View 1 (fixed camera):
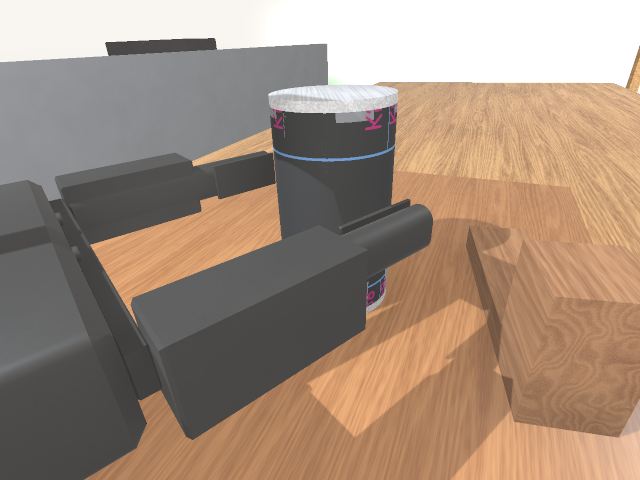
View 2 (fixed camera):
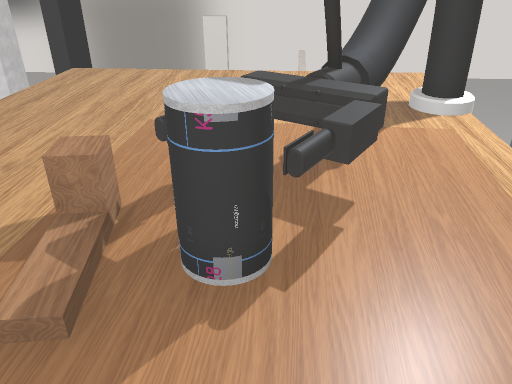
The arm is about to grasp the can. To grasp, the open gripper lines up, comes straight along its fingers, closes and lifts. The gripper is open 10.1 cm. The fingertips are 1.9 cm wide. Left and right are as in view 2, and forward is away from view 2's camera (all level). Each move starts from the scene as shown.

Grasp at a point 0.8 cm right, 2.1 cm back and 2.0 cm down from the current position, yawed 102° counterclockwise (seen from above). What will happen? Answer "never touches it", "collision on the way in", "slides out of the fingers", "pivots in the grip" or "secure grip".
collision on the way in

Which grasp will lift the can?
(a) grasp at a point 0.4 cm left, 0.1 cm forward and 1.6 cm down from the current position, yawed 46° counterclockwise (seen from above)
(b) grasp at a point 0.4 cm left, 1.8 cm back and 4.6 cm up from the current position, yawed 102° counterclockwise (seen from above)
(b)
